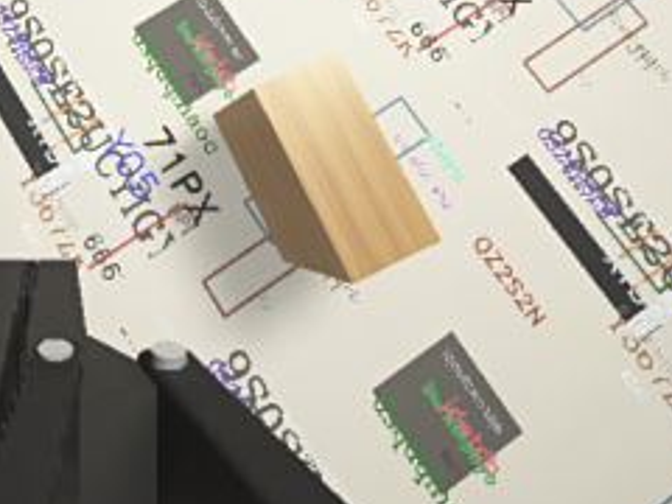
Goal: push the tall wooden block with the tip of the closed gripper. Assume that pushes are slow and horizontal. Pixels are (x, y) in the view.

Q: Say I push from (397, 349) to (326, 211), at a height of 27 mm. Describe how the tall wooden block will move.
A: It slides along with almost no turn.
